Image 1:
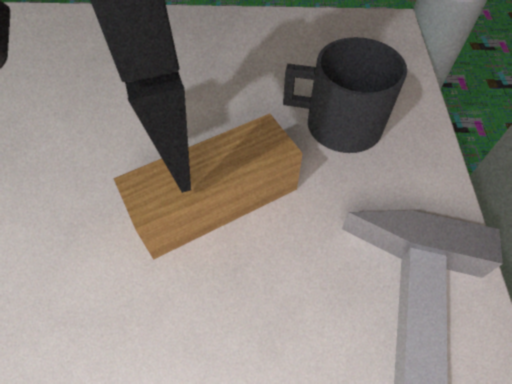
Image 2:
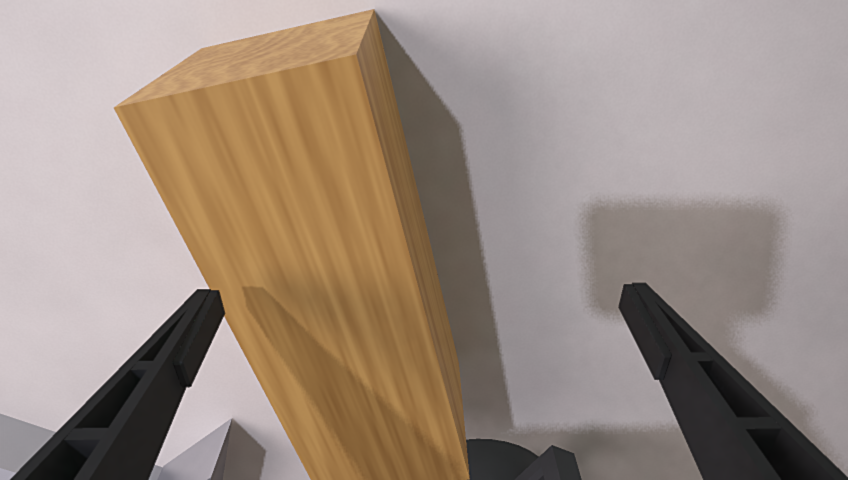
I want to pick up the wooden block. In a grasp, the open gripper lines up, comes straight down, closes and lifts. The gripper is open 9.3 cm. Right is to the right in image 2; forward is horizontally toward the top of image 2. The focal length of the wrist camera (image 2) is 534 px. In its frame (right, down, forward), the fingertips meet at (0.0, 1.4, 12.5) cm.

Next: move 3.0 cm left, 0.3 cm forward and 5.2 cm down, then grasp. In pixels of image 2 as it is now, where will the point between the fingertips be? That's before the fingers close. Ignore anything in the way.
(324, 186)

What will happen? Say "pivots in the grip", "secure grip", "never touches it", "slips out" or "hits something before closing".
secure grip
